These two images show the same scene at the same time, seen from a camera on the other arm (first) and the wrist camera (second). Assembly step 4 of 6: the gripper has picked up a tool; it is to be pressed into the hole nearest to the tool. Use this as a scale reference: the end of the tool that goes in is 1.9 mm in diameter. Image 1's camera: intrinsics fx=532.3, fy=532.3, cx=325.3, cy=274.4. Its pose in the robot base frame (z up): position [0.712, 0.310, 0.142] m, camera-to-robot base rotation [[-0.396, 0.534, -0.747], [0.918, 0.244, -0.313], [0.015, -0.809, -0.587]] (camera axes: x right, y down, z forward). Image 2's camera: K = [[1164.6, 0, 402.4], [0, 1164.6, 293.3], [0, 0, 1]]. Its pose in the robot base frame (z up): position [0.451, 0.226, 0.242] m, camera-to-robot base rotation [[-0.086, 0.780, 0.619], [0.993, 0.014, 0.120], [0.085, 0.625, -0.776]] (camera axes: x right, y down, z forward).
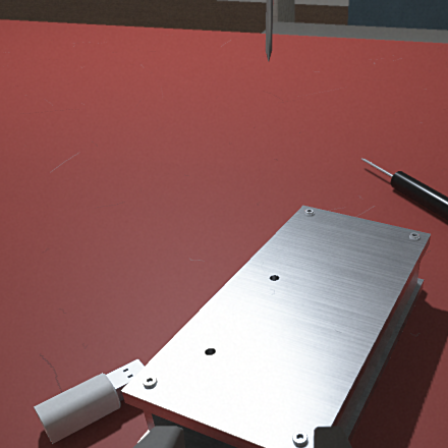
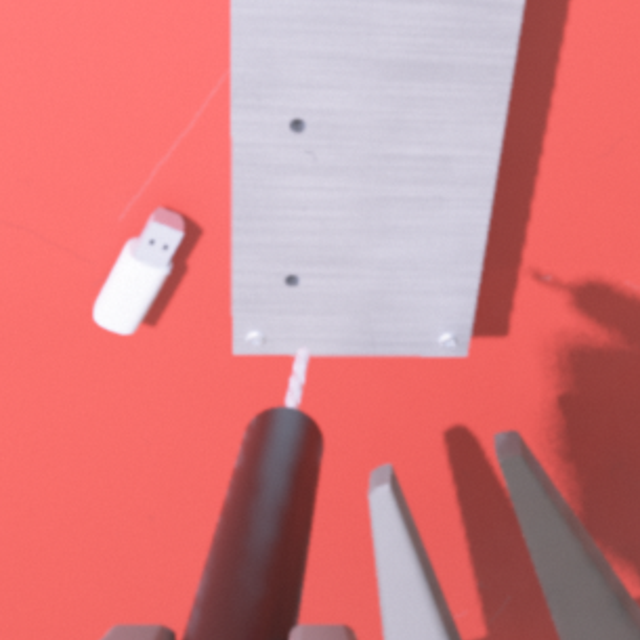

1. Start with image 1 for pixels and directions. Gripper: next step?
Tilt the tool's tail end 4° to the left and 21° toward the viewer, pivoting on its leading end. Shift the tool 1 mm to the left and 3 mm toward the viewer. Then push it straight in.
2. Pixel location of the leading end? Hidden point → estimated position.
x=268, y=61
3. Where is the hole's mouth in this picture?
x=274, y=277
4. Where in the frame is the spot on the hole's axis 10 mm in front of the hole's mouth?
x=273, y=254
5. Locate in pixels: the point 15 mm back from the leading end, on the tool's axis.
x=269, y=3
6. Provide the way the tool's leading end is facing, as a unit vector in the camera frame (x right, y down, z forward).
[-0.05, 0.96, 0.26]
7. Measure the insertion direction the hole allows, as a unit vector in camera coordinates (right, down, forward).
[-0.02, 0.81, 0.59]
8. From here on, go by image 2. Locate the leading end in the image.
x=304, y=347
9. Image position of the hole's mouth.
x=297, y=125
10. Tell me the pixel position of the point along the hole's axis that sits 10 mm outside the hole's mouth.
x=298, y=151
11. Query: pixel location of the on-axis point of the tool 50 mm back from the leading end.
x=271, y=498
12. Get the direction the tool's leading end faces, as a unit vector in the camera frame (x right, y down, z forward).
[0.00, -0.32, 0.95]
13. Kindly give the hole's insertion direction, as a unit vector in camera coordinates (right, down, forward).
[-0.08, -0.63, 0.78]
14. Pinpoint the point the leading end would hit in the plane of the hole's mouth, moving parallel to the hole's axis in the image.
x=298, y=113
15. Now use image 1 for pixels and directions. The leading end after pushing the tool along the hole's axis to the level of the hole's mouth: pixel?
x=278, y=273
